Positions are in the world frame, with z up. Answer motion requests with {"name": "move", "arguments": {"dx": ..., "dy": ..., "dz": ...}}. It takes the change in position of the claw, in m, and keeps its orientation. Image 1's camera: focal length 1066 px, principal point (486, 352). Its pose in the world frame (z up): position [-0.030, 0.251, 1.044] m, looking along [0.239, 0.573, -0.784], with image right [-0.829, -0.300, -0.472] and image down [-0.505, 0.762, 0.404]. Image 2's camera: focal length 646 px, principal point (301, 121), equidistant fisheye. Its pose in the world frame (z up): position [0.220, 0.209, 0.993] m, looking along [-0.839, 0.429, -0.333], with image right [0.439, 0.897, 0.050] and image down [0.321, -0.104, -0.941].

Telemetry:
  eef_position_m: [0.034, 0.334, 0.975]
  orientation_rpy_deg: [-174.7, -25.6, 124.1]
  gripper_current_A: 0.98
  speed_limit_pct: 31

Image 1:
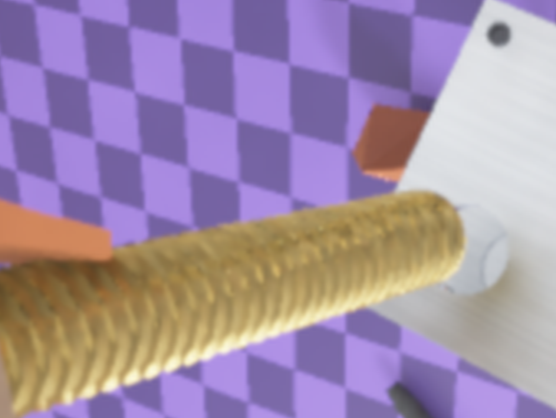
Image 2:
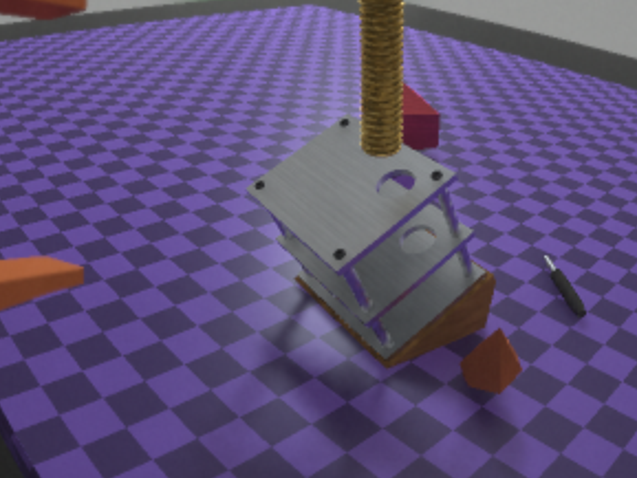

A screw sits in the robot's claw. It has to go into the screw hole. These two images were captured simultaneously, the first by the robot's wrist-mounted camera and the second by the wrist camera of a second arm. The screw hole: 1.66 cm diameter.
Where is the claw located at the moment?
[0.034, 0.334, 0.975]

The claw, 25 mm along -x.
{"name": "move", "arguments": {"dx": -0.025, "dy": 0.000, "dz": 0.000}}
